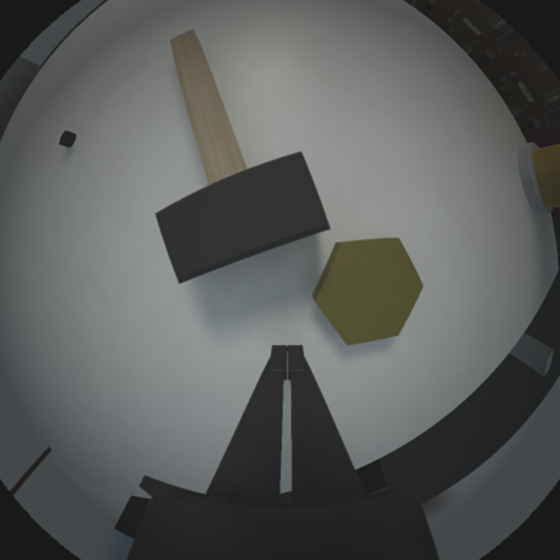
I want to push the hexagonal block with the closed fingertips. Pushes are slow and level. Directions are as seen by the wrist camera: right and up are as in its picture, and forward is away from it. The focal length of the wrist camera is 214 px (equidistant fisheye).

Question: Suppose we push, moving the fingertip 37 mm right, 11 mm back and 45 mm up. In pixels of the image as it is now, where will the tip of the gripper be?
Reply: (345, 284)

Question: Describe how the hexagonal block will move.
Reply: It slides, and turns clockwise by about 20° (seen from above).
